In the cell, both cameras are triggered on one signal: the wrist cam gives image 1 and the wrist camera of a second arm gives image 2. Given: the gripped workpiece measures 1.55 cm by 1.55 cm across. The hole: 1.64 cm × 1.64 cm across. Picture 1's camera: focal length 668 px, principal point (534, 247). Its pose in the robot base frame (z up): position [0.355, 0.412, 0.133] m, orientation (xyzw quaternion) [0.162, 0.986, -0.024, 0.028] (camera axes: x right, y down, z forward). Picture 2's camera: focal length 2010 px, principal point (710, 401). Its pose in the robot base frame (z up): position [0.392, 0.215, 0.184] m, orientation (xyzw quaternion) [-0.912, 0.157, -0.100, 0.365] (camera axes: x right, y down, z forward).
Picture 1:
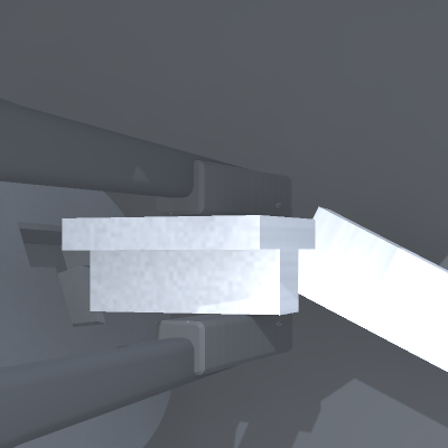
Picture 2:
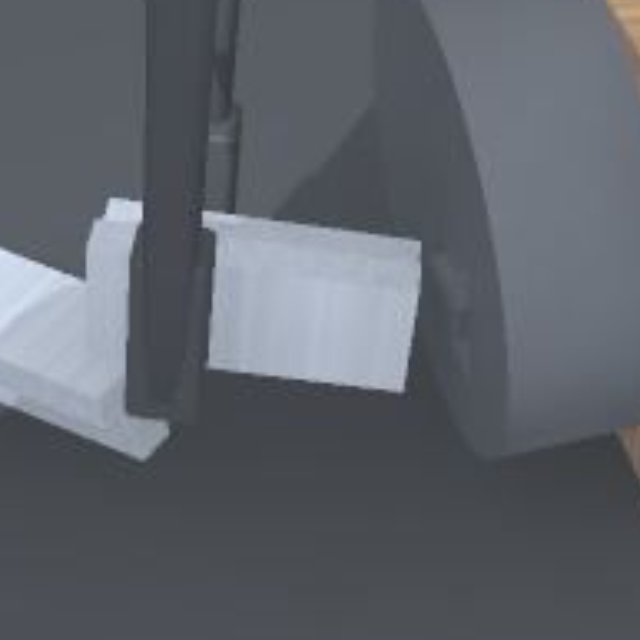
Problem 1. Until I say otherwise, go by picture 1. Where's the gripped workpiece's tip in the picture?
(103, 265)
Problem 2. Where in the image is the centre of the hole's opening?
(75, 275)
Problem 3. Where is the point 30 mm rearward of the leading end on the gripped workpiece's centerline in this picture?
(257, 265)
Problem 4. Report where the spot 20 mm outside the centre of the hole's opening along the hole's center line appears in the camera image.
(183, 237)
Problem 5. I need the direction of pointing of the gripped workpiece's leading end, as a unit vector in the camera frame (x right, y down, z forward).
[-0.98, 0.00, 0.21]
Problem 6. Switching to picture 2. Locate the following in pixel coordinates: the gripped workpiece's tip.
(414, 299)
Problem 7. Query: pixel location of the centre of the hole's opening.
(447, 280)
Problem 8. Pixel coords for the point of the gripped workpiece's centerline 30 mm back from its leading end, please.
(151, 264)
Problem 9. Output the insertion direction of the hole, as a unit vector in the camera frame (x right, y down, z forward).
[0.93, -0.21, 0.30]
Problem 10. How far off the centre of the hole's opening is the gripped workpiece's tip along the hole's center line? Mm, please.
4 mm
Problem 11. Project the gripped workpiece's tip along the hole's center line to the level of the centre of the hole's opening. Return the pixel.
(448, 292)
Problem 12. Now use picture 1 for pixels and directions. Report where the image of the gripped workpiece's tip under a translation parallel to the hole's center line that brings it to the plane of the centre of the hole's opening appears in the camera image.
(81, 272)
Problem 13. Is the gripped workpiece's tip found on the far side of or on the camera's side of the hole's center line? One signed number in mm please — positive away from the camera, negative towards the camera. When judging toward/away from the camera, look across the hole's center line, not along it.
2
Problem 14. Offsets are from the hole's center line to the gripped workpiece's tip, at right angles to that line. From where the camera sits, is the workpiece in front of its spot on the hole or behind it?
behind
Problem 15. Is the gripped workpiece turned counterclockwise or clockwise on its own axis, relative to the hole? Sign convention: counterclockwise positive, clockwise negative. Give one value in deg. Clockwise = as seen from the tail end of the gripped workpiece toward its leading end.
1
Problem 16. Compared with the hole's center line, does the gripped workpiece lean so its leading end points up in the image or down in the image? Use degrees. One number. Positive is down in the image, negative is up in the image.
-16
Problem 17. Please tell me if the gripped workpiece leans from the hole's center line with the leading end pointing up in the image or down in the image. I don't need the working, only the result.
Up
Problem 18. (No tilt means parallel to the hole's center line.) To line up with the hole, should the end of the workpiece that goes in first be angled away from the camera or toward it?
toward
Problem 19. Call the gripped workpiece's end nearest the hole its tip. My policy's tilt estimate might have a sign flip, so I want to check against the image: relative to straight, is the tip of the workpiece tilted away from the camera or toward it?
The tip is tilted away from the camera.
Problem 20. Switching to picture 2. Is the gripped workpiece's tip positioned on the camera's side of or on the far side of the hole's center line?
Far side
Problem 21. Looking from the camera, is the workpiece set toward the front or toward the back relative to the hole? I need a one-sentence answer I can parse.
It is set toward the back.
